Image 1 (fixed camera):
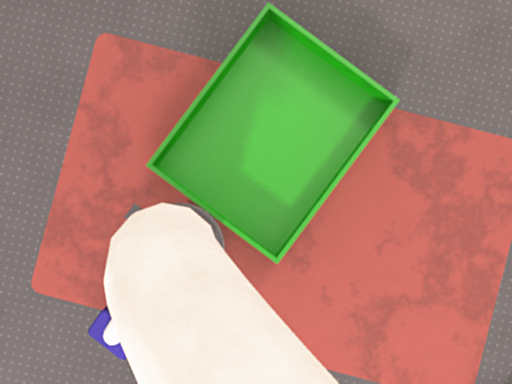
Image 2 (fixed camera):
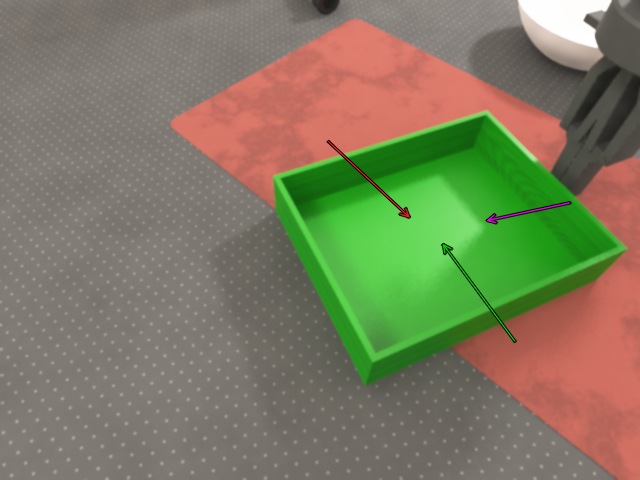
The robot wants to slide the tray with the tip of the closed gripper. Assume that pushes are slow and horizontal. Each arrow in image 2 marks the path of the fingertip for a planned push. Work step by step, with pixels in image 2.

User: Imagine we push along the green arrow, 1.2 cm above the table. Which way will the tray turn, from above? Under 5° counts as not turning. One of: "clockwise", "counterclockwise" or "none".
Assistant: Center of mass: [432, 234]
Path: [514, 341] to [443, 244]
Looking along the push, its line passes 0.2 cm right of the center of mass.
That leaves almost no lever to turn it.
Answer: none
